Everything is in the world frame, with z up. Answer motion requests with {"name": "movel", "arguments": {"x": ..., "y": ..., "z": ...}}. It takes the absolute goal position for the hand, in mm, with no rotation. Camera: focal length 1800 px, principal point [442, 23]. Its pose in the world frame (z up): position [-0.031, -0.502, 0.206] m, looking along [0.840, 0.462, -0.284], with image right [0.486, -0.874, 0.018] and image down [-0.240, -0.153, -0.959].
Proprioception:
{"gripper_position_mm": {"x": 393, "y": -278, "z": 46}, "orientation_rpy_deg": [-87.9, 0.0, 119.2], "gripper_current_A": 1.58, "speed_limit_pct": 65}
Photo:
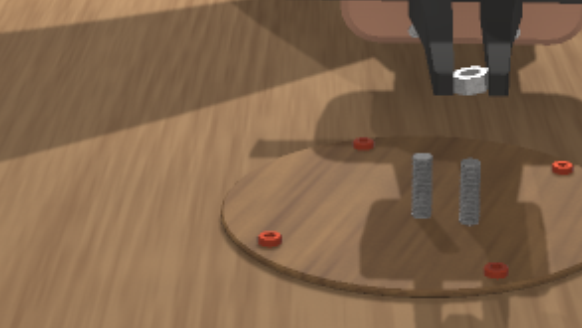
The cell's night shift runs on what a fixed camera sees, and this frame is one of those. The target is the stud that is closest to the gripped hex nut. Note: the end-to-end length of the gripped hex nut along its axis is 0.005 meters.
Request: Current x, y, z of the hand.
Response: {"x": 393, "y": -278, "z": 46}
